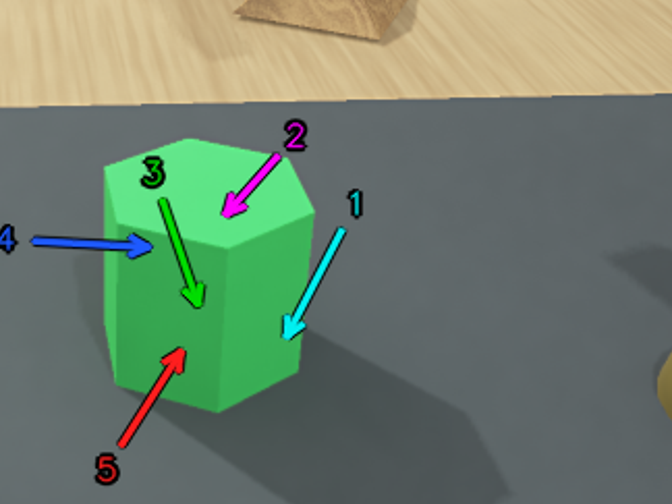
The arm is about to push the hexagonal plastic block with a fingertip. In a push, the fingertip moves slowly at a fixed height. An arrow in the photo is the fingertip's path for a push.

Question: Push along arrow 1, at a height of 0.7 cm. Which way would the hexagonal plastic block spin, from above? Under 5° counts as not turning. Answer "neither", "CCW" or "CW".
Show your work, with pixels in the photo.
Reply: The push goes from [341, 230] to [287, 335].
In the photo, it goes mostly down.
The center of mass is at [202, 270]. Projected to the push's height, it's at [200, 323].
The push's line passes right of the center of mass.
Pushing down, right of the center of mass, turns it clockwise.
Answer: CW
